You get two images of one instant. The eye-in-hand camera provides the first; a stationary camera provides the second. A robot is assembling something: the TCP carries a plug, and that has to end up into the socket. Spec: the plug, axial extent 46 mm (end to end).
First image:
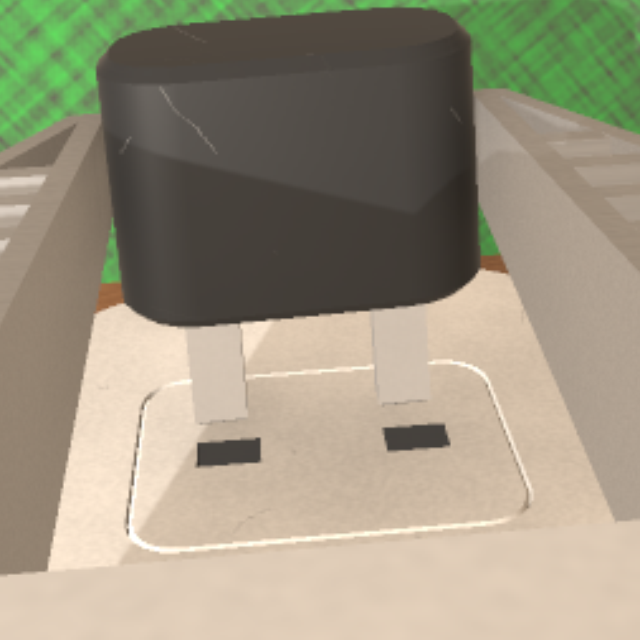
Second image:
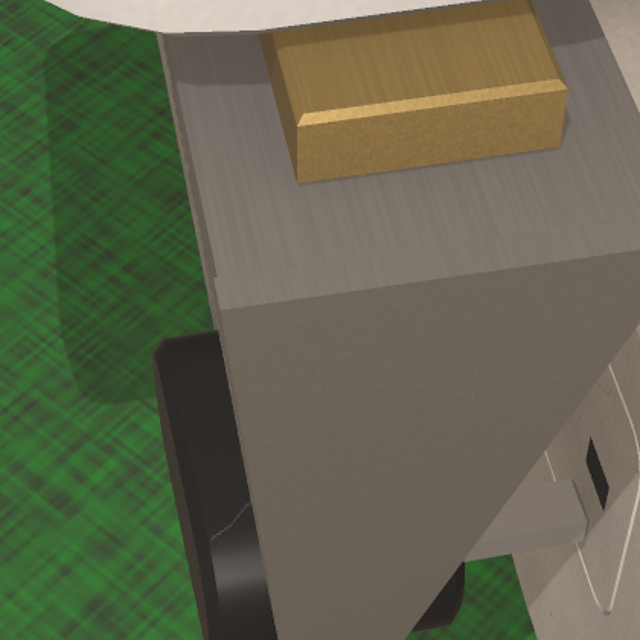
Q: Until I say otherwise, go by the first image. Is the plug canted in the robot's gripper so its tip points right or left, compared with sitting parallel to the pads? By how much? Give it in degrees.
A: Right, 1°
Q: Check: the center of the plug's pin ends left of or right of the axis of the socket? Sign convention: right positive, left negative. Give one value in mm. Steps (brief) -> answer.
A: Tip at [312, 406], socket at [323, 444]
Gap along the axis ≈ 1.8 mm
Pushed straight in, it lands at [313, 419]
Its miss has a component of 8.1 px left
Scale that way ≈ 8.38 px/mm
Offset = 8.1 / 8.38 = 1.0 mm
=> -1.0
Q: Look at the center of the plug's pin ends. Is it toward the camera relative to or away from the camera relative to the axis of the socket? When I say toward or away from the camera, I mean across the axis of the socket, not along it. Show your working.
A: The first image: tip at [312, 406], socket at [323, 444]
The second image: tip at [553, 435], socket at [570, 399]
Let g be the gap along the axis, d the offset away from the first image's camera, and s the offset to the right in the first image
s ≈ -1.0 mm
In the first image it looks 4.5 mm out along the axis: 0.85 g + 0.53 d = 4.5
In the second image it looks 3.9 mm across the axis (down is positive): 0.55 d - 0.84 s = 3.9
Solving: g = 1.8 mm, d = 5.6 mm
=> Away
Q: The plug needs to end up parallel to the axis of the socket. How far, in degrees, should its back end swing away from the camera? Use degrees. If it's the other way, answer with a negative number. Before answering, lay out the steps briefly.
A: If it were straight, the plug would be seen about 60° from end-on
It's seen about 60° from end-on
Its back end leans 60 - 60 = 0°
=> 0
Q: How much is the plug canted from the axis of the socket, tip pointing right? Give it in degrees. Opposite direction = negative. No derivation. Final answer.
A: 1
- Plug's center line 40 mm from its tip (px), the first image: [287, 90]
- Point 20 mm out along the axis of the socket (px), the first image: [315, 287]
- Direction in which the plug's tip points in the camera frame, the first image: [0.07, 0.97, 0.25]
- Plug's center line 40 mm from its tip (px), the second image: [232, 490]
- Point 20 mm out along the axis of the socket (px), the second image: [407, 424]
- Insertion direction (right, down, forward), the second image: [0.99, -0.14, 0.07]
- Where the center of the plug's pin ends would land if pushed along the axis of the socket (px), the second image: [567, 433]
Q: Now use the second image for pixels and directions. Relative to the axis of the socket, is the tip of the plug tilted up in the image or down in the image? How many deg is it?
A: Up, 1°
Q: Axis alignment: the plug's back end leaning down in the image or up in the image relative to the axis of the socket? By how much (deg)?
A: Down, 1°
